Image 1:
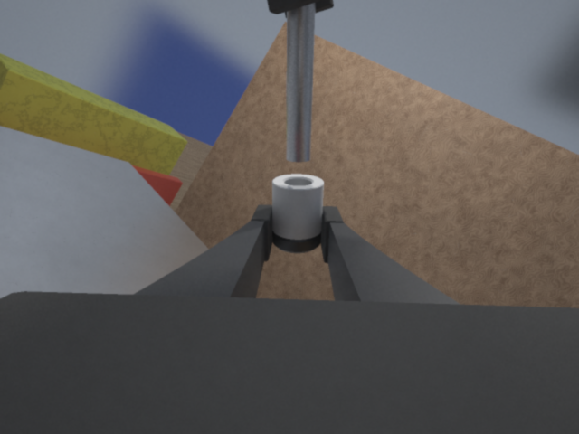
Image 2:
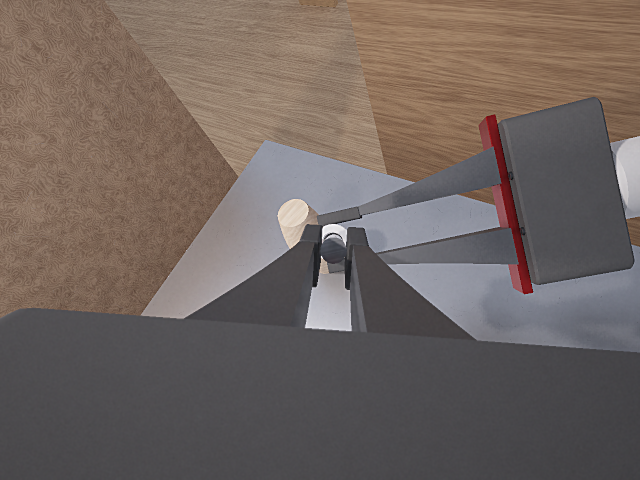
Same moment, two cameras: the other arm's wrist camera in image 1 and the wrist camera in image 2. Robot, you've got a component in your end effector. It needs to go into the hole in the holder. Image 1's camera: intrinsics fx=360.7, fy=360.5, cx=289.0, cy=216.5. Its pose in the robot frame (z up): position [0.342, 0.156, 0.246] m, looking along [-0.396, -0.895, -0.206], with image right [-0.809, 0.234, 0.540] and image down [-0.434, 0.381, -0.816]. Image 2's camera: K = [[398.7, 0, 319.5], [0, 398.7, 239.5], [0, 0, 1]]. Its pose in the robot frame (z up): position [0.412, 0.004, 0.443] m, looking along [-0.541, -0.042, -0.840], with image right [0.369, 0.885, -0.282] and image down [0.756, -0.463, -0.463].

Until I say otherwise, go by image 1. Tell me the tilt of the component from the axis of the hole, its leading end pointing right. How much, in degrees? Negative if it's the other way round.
0
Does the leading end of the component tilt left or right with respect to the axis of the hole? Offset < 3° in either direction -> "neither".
neither
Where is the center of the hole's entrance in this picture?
(298, 181)
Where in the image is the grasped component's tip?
(298, 159)
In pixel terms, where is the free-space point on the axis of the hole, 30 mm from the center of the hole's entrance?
(299, 114)
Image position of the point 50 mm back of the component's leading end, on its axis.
(300, 36)
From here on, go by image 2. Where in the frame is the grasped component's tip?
(333, 243)
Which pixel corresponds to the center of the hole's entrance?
(333, 243)
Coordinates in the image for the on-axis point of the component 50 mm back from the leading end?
(333, 247)
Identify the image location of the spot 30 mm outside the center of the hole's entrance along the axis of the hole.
(333, 244)
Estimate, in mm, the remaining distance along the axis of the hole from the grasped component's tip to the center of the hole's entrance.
10.5 mm
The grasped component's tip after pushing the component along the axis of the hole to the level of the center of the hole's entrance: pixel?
(333, 243)
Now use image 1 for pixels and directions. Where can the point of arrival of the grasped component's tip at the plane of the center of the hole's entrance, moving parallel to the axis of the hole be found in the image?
(297, 181)
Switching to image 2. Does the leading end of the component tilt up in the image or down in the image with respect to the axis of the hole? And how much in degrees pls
0°
